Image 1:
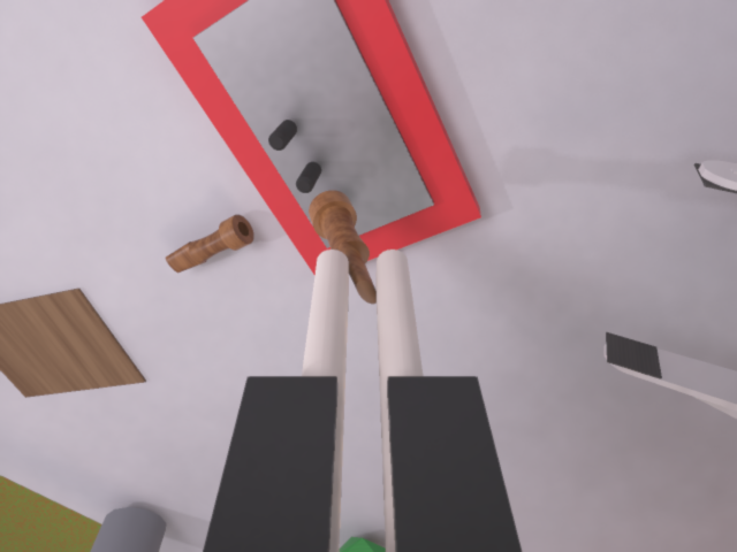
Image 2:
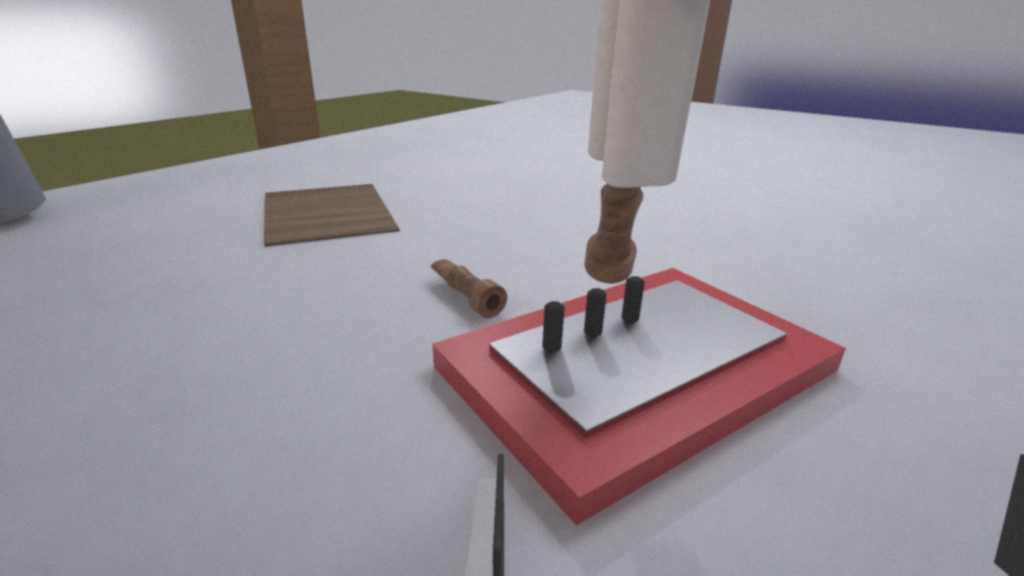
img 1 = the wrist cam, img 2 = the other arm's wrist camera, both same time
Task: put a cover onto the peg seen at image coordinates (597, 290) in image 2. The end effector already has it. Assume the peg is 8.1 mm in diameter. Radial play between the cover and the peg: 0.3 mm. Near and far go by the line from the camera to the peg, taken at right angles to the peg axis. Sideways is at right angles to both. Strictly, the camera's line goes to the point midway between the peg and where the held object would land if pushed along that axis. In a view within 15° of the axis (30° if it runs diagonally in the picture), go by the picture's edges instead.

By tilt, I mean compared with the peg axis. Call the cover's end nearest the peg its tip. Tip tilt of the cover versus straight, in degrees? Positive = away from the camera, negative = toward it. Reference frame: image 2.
+23.8°
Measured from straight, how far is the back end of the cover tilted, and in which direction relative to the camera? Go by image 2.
23.8°, toward the camera
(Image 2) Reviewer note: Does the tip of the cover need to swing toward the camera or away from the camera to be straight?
The tip needs to swing 23.8° toward the camera.
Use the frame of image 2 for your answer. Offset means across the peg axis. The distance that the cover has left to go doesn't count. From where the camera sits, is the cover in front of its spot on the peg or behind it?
in front
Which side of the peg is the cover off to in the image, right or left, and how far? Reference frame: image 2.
Right, 3.1 mm
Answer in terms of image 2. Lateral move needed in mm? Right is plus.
-3.1 mm
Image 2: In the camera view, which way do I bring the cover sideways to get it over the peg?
To the left
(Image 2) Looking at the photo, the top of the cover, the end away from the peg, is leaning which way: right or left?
right
